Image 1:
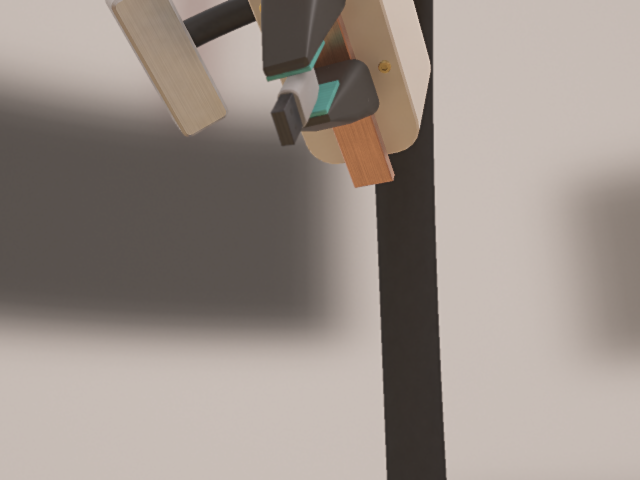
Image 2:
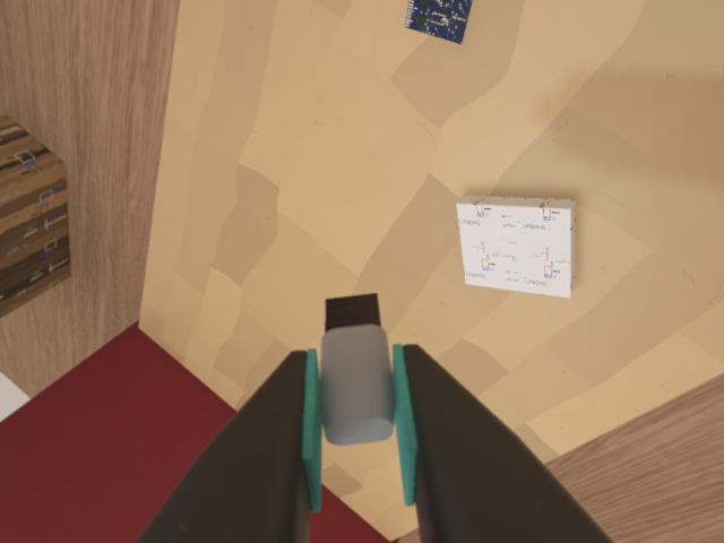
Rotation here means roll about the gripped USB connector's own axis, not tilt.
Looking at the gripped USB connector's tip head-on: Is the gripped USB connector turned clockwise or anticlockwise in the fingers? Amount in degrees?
Clockwise, 4.8°

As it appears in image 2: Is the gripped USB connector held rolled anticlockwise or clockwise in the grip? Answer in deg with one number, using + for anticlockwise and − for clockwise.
4.8

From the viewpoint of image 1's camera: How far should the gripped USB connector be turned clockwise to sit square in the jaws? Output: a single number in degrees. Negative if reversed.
-4.8
